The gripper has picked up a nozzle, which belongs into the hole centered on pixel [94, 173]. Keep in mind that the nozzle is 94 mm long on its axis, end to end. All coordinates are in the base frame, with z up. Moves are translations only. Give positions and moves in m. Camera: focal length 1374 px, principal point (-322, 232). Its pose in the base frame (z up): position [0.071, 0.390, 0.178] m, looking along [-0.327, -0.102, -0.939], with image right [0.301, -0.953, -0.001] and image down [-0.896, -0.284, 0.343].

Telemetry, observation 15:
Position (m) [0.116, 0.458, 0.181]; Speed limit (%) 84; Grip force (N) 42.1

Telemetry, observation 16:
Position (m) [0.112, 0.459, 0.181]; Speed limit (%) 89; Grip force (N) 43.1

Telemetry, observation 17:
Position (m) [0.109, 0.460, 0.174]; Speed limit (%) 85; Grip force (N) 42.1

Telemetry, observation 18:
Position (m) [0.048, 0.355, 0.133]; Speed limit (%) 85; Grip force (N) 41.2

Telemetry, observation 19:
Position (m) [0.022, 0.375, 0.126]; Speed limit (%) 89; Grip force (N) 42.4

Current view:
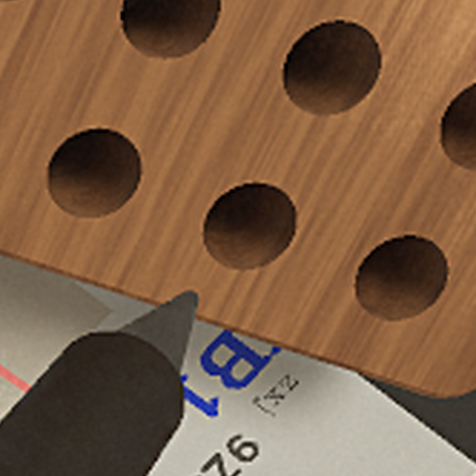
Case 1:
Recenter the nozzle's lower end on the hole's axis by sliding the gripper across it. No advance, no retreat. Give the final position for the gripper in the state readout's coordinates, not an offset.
[0.029, 0.385, 0.126]
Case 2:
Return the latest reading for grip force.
42.4 N
